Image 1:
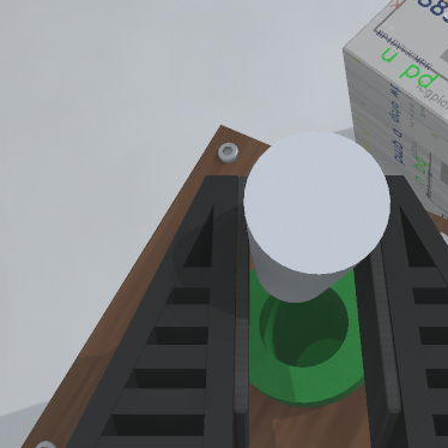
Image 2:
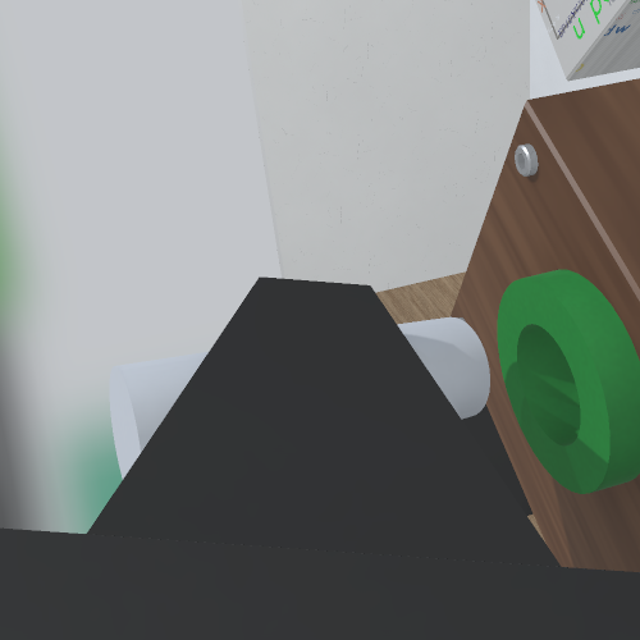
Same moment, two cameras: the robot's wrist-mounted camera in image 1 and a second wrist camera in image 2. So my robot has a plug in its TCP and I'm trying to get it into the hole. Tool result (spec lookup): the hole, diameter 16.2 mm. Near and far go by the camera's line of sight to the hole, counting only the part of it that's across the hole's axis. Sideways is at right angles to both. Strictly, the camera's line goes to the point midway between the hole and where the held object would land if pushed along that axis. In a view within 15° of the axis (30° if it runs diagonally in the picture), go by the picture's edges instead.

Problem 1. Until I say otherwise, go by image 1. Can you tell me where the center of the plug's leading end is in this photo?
x=294, y=262

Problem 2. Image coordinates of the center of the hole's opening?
x=303, y=322

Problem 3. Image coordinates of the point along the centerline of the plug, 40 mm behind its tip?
x=313, y=212

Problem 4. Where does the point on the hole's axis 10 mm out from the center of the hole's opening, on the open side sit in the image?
x=295, y=307

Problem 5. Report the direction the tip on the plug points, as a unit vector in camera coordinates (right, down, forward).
[0.00, 0.18, 0.98]

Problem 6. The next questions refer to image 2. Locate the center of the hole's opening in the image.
x=546, y=384

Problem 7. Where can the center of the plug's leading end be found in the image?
x=458, y=366

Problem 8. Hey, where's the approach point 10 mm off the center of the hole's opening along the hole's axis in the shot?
x=475, y=403

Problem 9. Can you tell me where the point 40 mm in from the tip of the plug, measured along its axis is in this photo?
x=174, y=427

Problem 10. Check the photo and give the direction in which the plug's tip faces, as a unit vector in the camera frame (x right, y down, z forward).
[0.90, -0.12, 0.43]

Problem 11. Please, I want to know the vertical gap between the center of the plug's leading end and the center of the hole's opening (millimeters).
8.7 mm

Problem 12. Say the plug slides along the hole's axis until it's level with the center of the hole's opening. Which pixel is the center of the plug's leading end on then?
x=516, y=351

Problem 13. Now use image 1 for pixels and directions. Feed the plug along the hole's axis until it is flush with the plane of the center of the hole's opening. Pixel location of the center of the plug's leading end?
x=301, y=278

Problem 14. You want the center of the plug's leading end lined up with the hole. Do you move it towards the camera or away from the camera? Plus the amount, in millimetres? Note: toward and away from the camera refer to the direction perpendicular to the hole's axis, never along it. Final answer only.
towards, 7.6 mm

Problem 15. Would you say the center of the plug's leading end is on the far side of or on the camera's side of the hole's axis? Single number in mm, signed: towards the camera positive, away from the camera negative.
-7.6

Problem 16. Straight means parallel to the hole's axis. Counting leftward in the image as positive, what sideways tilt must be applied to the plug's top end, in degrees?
5.8°

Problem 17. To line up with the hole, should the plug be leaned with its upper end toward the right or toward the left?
Its upper end should be leaned toward the left.

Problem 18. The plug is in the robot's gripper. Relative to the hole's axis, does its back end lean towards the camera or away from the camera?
towards

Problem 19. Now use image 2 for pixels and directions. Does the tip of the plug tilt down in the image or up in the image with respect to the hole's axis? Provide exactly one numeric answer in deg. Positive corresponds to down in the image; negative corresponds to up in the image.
1.4
